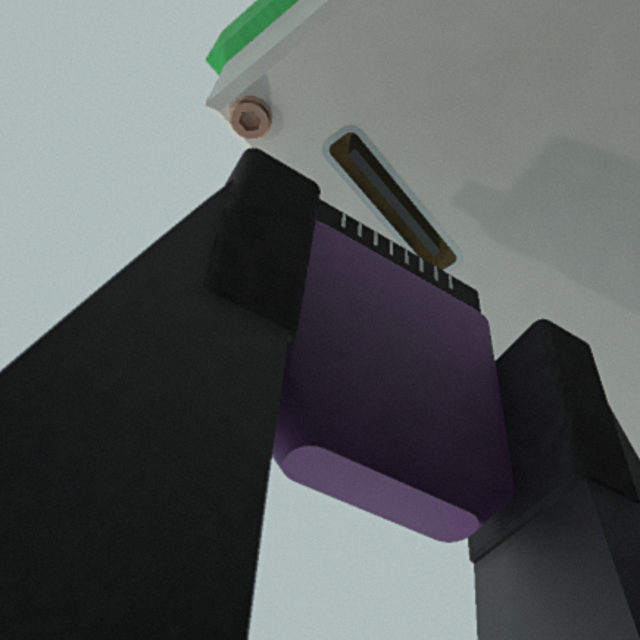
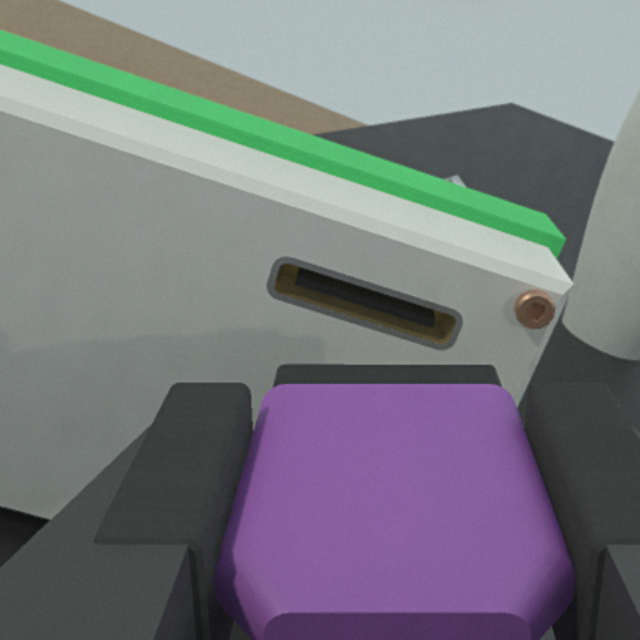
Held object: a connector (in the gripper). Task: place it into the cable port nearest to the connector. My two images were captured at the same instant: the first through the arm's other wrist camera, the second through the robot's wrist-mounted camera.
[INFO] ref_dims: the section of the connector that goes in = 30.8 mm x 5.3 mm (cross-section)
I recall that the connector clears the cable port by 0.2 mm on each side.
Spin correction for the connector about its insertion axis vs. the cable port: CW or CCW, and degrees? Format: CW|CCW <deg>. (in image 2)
CW 19

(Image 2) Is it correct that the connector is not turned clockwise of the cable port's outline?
Yes

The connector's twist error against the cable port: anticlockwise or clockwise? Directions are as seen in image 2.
The twist error is anticlockwise.

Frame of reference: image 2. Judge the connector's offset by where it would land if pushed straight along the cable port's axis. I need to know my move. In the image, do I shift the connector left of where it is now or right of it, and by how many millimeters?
Left of it, 3 mm

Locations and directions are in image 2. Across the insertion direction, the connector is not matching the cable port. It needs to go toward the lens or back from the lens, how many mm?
Toward the lens, 2 mm.

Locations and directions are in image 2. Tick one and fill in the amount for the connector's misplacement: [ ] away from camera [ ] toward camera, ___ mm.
Away from camera, 2 mm
